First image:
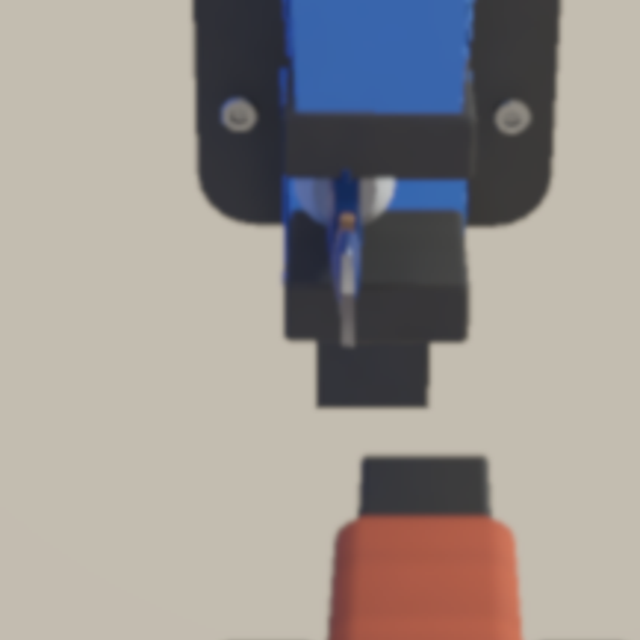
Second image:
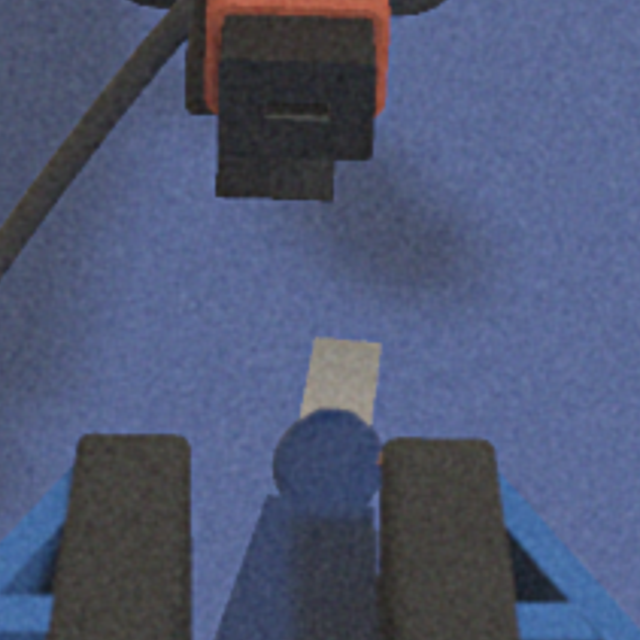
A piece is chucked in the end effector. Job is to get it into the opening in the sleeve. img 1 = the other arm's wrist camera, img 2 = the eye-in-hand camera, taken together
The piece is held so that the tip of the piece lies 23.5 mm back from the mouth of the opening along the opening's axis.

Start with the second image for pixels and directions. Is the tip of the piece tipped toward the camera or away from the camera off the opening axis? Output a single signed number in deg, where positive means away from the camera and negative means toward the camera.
-3

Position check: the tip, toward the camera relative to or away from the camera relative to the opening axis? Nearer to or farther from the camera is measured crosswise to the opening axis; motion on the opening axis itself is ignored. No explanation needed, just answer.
away

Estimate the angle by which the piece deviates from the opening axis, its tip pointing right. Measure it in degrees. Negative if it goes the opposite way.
+7

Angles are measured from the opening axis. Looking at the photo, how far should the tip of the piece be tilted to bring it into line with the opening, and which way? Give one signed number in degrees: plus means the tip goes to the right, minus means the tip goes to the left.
-7°

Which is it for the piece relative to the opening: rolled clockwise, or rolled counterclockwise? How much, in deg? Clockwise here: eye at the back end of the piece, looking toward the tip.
counterclockwise, 1 degree

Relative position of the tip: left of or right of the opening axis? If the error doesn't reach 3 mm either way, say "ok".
right

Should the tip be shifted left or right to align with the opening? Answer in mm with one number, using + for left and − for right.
+3.7

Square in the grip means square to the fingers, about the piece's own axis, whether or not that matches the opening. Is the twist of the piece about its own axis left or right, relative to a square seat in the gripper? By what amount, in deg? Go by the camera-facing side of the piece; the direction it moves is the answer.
0 degrees

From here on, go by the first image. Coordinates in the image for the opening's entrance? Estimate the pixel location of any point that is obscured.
[424, 530]

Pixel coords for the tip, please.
[347, 319]

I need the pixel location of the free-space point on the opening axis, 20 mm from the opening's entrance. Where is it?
[424, 382]

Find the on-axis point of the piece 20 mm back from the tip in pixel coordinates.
[345, 235]

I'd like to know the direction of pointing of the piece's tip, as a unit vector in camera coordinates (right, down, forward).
[0.05, 0.24, -0.97]

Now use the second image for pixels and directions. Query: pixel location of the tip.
[348, 345]

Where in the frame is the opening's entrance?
[296, 110]

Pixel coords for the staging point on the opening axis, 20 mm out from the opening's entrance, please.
[296, 242]

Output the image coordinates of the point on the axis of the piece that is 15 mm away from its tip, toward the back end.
[324, 489]

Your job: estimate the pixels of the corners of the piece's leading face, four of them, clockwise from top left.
[315, 336], [381, 343], [381, 353], [314, 347]

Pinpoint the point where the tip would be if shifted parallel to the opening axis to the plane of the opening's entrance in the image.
[341, 179]

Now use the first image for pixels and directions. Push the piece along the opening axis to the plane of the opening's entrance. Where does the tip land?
[335, 484]
